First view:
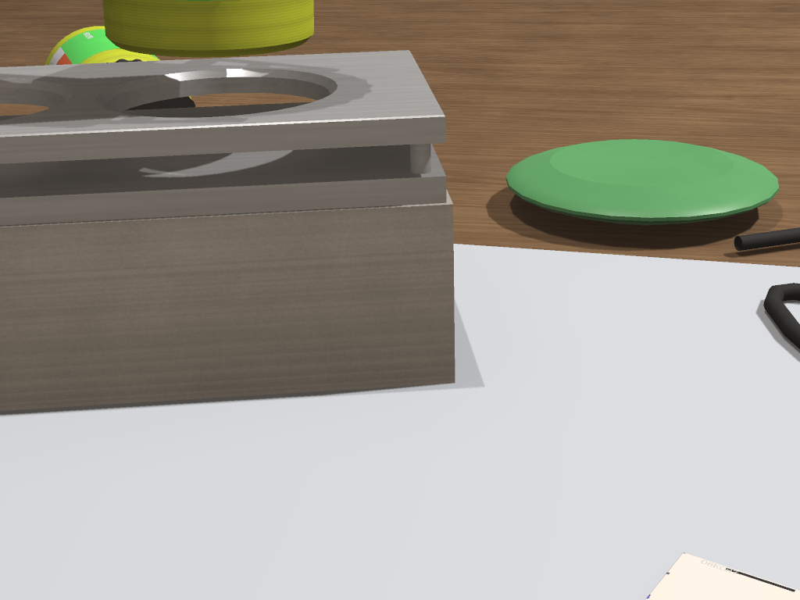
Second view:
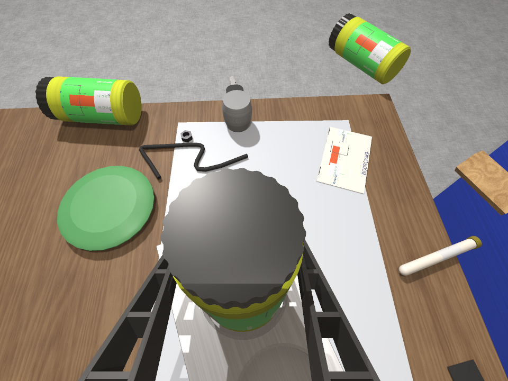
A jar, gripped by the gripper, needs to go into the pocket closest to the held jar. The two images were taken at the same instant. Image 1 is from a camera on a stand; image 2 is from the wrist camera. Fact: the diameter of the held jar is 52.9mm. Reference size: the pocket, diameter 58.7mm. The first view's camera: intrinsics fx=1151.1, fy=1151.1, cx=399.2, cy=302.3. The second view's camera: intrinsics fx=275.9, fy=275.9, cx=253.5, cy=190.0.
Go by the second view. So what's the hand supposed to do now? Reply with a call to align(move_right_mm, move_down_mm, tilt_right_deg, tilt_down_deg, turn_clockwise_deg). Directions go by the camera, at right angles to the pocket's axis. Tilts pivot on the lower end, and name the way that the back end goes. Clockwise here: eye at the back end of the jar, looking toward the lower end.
align(0.0, -0.6, 0, 2, 0)
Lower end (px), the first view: (211, 40)
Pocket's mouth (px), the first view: (218, 90)
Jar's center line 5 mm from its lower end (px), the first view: (210, 20)
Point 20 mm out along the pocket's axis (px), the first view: (211, 12)
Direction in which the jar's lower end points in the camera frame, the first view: [-0.01, 0.93, 0.38]
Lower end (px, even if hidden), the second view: (243, 287)
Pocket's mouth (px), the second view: (243, 289)
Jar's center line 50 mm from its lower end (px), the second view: (240, 267)
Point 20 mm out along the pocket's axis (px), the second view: (243, 284)
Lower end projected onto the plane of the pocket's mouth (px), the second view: (243, 290)
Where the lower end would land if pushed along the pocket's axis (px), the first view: (216, 90)
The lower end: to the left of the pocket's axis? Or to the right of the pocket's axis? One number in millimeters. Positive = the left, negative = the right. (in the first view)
1
